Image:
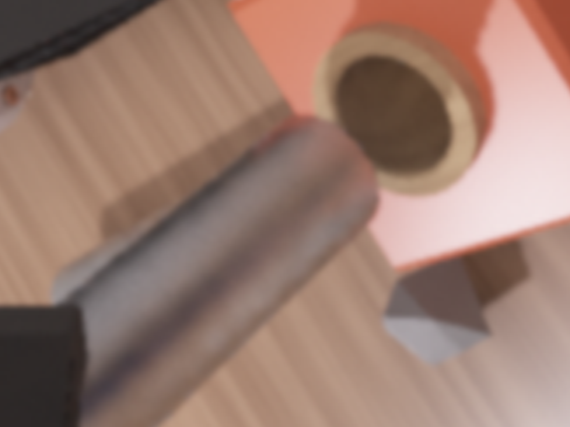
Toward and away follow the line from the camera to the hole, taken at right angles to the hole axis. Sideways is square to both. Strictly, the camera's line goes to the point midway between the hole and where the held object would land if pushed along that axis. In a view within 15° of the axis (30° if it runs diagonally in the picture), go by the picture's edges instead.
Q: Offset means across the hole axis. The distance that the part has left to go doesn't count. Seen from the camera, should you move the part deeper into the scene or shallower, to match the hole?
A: Shallower
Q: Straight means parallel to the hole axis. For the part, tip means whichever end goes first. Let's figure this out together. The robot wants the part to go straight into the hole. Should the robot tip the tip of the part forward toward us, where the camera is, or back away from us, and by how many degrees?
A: Back away from us, 9 degrees.
